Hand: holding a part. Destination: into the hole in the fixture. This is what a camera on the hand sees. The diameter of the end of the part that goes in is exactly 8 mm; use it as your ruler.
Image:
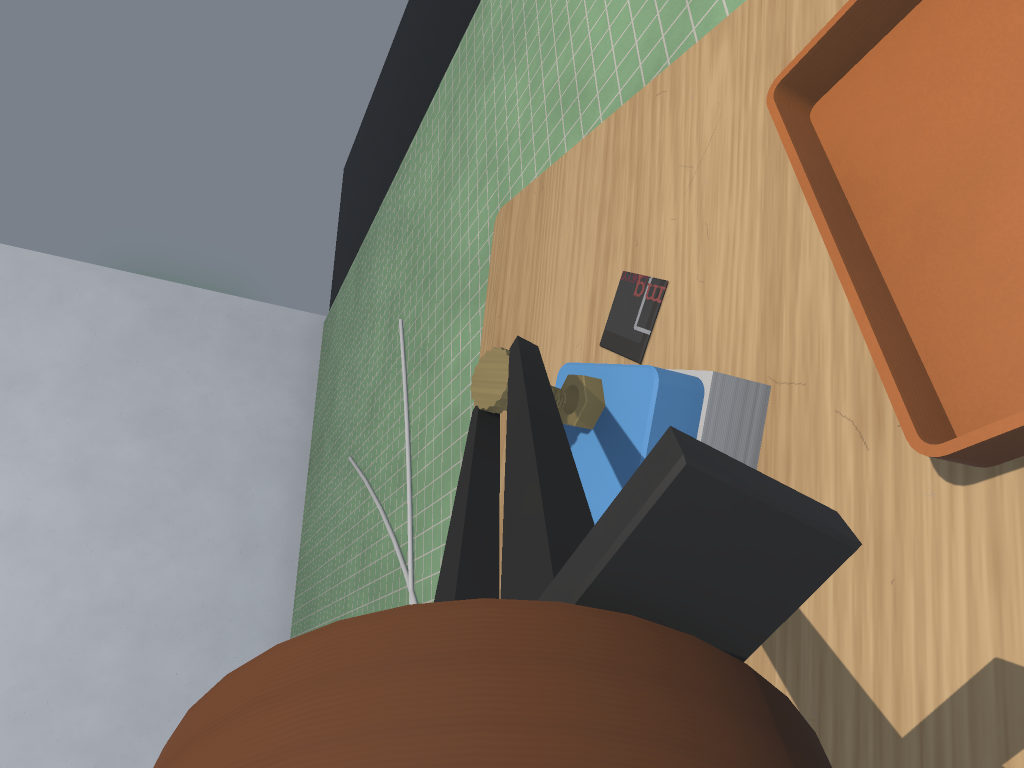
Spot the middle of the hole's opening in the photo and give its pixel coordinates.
[570, 399]
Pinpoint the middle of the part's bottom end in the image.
[558, 400]
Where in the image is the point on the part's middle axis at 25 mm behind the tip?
[497, 380]
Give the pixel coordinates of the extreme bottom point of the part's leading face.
[554, 412]
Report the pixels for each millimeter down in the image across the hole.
3.2
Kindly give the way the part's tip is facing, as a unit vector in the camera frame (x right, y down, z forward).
[0.76, 0.25, 0.60]
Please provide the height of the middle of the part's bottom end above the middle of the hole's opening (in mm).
0.9 mm
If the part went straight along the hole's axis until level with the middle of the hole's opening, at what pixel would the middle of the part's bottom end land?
[560, 401]
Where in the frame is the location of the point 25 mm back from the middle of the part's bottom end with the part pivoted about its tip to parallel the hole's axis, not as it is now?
[487, 387]
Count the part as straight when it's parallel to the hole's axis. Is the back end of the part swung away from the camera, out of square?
No
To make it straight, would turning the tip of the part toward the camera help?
Yes
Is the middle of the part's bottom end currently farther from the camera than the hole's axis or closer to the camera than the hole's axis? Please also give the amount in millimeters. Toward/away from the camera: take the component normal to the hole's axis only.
farther, 5.8 mm
